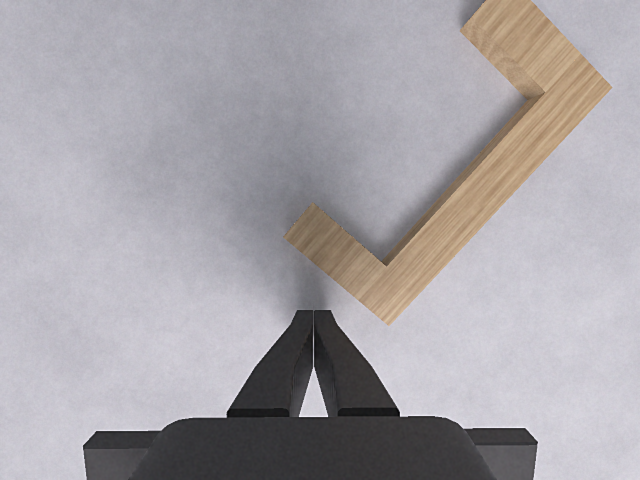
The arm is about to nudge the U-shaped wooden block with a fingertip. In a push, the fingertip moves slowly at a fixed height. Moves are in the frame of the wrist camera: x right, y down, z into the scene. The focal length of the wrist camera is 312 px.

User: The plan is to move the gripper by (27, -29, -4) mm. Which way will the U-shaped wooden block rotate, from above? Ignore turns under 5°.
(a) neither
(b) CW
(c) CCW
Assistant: a

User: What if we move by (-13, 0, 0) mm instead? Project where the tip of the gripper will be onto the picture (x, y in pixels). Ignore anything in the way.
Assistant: (289, 330)

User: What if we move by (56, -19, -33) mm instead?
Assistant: (441, 309)

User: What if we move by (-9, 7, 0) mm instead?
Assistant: (296, 343)
